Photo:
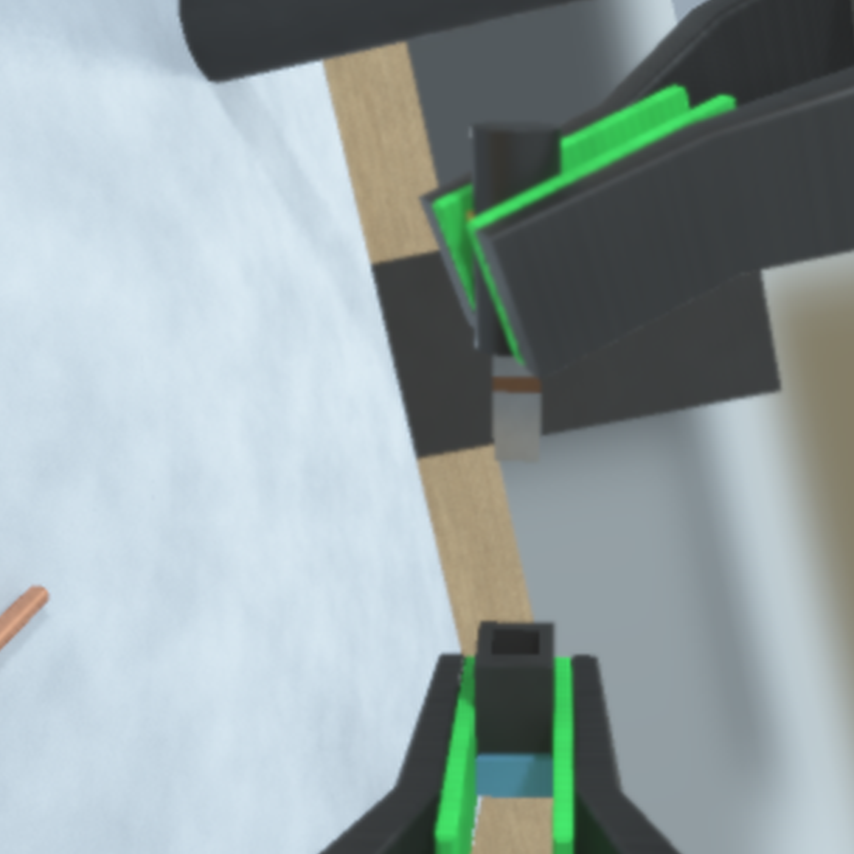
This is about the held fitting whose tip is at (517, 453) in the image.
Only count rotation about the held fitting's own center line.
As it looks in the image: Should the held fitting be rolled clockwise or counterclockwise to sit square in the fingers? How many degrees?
Counterclockwise, 28 deg
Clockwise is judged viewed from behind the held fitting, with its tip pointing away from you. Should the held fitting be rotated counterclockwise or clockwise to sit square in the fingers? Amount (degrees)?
Counterclockwise, 28 deg
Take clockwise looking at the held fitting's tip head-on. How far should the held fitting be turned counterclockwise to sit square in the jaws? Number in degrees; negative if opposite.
-28
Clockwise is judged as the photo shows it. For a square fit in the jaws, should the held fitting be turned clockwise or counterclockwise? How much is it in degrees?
Counterclockwise, 28 deg
